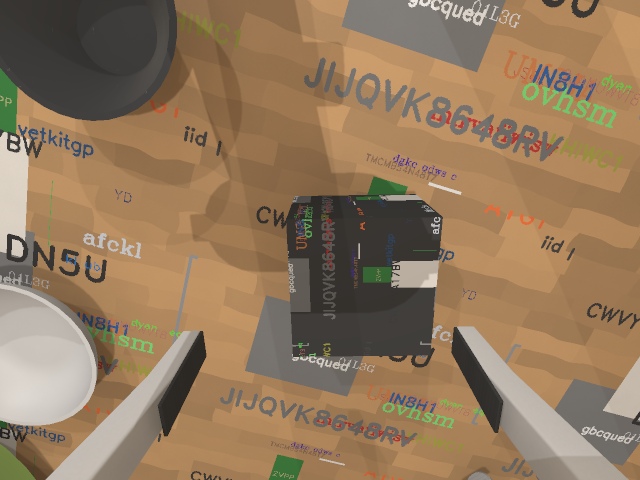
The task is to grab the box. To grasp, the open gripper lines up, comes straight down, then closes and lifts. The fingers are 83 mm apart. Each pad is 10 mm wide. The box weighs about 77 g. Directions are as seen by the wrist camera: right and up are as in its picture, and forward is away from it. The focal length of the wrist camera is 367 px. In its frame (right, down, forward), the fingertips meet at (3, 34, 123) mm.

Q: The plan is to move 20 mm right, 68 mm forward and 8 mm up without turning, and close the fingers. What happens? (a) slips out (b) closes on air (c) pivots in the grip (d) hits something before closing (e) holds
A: e
